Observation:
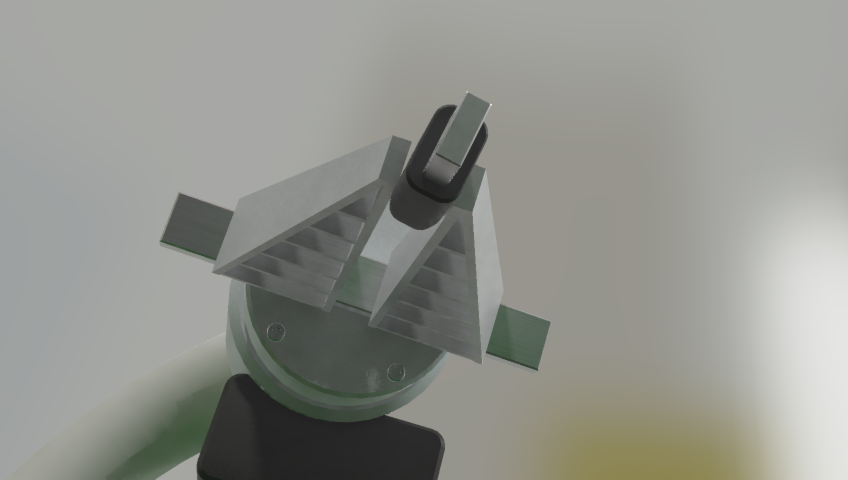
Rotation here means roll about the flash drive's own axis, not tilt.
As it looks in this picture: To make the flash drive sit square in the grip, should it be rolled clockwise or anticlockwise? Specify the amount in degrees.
Anticlockwise, 8°
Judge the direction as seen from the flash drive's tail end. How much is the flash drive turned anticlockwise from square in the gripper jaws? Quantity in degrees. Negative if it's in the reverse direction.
8
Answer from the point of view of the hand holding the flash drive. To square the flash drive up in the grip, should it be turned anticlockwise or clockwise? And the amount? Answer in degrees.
Clockwise, 8°
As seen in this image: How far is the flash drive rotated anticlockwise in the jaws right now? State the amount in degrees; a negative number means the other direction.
-8
